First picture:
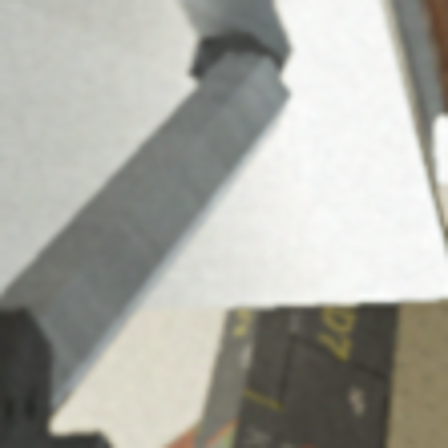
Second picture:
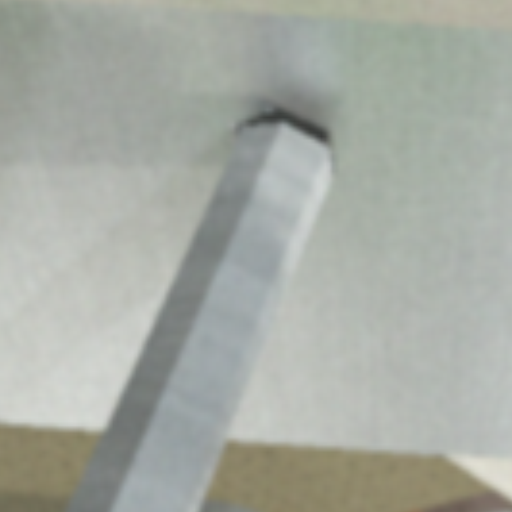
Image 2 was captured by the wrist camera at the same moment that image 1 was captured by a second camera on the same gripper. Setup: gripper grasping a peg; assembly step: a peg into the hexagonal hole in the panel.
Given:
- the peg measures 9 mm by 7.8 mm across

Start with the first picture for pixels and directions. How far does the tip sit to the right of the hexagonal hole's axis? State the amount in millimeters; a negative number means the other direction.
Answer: +2.2
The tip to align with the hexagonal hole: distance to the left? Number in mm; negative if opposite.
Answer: +2.2
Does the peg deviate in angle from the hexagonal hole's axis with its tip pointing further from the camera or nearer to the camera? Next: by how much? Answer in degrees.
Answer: Further, 5 deg
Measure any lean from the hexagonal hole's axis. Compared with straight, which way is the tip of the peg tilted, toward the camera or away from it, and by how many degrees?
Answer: Away from the camera, 5°
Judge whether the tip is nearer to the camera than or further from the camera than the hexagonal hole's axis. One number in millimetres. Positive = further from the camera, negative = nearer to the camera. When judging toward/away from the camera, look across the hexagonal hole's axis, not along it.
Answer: 0.0
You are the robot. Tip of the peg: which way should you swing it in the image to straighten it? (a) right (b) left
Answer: b
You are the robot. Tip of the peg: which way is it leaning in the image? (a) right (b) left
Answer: a
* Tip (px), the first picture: x=254, y=88
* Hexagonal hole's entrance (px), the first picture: x=236, y=69
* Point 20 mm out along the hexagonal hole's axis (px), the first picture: x=189, y=234
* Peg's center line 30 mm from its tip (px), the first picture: x=71, y=303
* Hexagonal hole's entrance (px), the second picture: x=283, y=149
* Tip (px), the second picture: x=289, y=150
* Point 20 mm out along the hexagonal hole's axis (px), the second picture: x=240, y=331
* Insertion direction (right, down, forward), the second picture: [0.06, -0.73, 0.68]
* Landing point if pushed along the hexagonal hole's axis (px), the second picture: x=292, y=135
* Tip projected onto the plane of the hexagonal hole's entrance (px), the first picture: x=258, y=75
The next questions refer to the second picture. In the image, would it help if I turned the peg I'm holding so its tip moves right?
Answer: No
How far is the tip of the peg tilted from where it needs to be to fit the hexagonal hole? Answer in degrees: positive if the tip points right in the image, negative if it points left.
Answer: +9°
